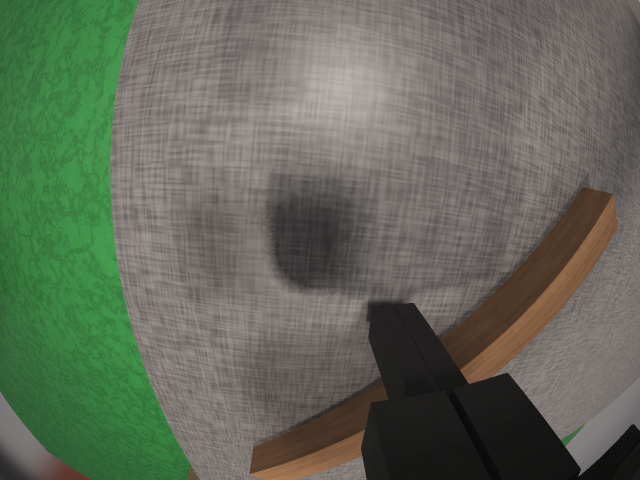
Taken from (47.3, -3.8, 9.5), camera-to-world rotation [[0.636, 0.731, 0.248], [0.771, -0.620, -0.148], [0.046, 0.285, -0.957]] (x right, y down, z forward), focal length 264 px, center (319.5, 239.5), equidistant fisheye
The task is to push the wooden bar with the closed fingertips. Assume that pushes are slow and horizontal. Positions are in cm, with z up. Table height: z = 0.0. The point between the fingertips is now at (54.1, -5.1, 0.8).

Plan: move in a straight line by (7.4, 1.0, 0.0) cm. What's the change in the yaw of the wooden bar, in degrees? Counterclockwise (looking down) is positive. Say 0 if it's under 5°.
-18

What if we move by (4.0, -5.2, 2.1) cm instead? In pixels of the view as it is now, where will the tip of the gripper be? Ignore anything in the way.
(352, 447)

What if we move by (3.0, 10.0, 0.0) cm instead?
(562, 225)

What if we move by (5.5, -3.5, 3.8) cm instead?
(404, 469)

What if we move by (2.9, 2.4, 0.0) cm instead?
(462, 323)
